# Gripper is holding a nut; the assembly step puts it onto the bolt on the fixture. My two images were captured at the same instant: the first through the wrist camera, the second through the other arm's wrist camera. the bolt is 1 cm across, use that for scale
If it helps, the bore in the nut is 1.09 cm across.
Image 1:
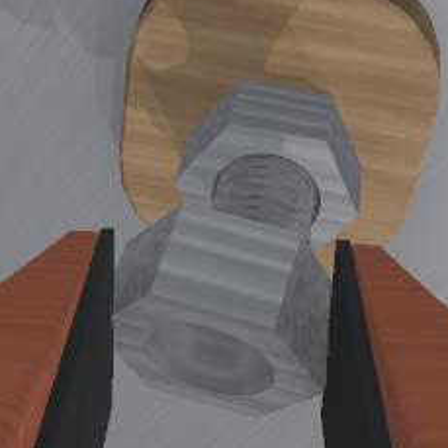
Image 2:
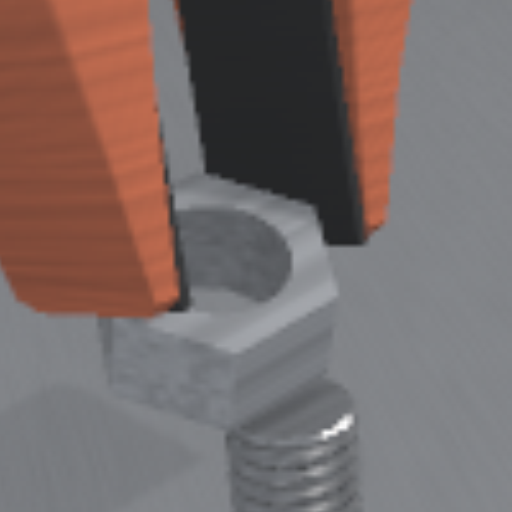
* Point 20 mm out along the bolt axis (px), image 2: [276, 153]
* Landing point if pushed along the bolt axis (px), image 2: [212, 376]
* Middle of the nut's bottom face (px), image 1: [236, 269]
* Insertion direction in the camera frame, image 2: [-0.05, 0.82, 0.57]
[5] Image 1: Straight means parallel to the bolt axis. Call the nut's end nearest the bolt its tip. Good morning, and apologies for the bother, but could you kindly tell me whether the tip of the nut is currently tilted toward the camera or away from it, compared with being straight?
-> Toward
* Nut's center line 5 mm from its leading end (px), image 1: [219, 321]
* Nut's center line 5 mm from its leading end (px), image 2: [213, 293]
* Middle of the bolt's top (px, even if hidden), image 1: [243, 314]
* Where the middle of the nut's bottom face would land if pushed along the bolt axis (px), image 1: [241, 245]
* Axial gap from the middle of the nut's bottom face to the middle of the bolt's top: 3.0 mm
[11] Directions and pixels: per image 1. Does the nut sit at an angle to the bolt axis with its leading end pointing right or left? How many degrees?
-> Right, 5.4°
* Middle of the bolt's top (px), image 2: [290, 406]
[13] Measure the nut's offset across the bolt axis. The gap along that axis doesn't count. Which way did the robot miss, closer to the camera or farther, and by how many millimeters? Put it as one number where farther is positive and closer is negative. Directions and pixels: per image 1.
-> -7.6 mm
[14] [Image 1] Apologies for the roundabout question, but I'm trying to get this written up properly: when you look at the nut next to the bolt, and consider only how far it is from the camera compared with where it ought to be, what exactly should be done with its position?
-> Move it farther from the camera
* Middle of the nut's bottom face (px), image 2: [209, 340]
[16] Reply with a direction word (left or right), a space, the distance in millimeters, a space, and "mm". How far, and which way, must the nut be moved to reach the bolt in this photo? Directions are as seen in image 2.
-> right 5.6 mm
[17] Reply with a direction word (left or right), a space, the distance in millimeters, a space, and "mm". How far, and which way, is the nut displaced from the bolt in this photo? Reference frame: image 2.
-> left 5.6 mm
